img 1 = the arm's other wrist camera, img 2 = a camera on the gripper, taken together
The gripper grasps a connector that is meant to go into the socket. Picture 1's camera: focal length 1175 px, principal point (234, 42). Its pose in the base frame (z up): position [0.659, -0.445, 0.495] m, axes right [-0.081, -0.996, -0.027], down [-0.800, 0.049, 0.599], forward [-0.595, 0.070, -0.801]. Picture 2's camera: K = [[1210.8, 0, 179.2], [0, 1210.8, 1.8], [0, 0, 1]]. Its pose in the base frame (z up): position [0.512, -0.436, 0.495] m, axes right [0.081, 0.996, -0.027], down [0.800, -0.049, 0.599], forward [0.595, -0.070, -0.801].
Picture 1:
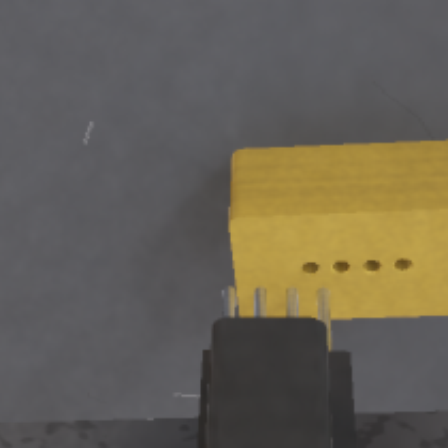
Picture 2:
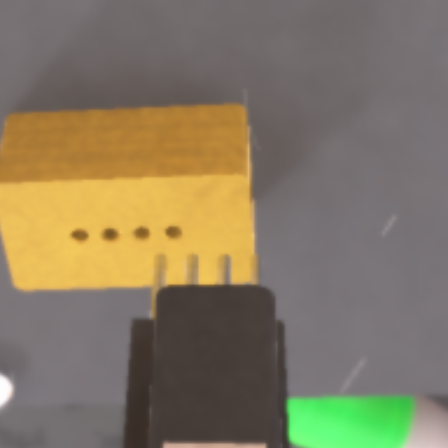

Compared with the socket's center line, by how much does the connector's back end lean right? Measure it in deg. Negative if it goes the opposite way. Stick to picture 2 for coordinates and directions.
0
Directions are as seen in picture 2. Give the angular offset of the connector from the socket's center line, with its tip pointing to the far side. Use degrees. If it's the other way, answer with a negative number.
0
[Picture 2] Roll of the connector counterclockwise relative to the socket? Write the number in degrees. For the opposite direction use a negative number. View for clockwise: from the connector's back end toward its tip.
-4
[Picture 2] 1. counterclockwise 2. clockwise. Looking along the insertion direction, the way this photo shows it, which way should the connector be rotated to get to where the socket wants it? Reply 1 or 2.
1
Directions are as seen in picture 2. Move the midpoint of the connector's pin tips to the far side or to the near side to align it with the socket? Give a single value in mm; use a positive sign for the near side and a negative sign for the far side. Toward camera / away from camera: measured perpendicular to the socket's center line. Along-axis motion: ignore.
-0.5
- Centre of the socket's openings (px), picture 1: (356, 267)
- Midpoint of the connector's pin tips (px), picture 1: (276, 291)
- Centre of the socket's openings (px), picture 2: (126, 234)
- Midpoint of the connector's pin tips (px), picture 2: (208, 258)
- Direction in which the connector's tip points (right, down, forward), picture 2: [0.03, -0.60, 0.80]
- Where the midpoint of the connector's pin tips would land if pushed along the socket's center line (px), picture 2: (208, 234)
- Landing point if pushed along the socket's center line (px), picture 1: (276, 268)
